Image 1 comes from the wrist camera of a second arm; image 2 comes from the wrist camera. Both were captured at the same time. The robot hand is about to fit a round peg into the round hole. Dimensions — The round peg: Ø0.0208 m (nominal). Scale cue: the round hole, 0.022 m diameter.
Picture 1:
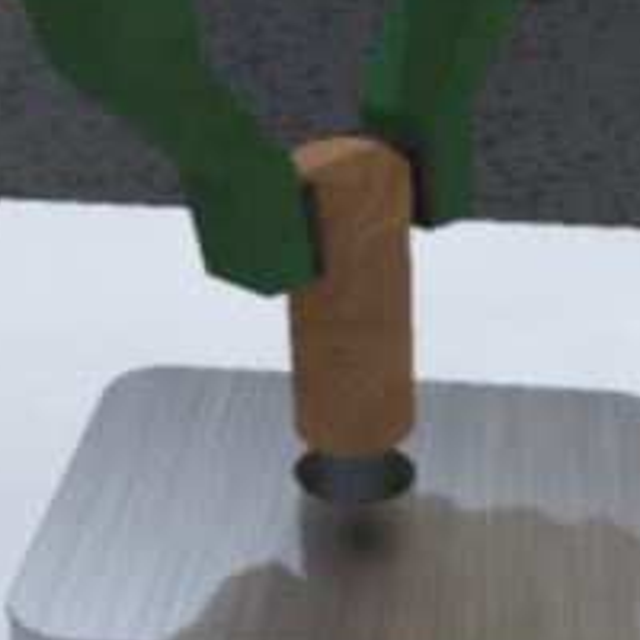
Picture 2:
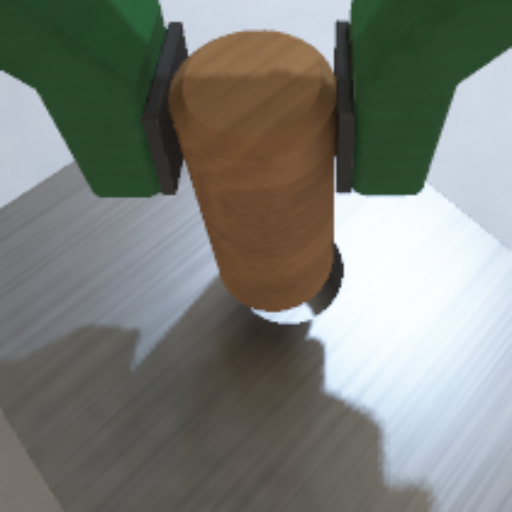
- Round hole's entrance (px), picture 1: [355, 471]
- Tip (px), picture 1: [355, 431]
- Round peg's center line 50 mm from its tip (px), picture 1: [343, 166]
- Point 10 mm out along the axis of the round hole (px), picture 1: [356, 422]
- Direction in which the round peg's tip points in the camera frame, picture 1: [0.01, 0.87, 0.49]
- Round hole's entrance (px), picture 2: [289, 267]
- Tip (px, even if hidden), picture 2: [276, 259]
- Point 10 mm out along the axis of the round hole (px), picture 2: [290, 245]
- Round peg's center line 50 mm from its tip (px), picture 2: [252, 85]
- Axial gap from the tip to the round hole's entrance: 10.5 mm
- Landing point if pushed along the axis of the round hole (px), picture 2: [274, 282]
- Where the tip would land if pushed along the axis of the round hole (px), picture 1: [354, 483]
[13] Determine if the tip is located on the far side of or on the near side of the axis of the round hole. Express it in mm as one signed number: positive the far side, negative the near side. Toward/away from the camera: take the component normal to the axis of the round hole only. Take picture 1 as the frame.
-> -4.0
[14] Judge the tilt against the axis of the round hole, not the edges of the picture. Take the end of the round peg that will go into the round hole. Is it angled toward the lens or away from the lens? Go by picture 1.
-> Away from the lens
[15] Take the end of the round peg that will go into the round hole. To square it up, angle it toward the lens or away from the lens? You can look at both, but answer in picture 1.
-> Toward the lens
